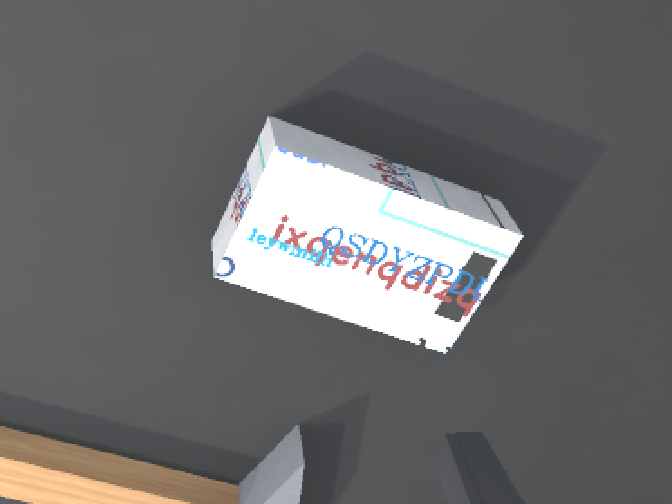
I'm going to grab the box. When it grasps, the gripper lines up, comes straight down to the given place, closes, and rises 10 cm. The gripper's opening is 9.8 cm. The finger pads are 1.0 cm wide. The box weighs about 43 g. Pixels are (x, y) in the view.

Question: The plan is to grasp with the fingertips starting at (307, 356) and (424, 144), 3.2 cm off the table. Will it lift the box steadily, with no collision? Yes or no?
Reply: No
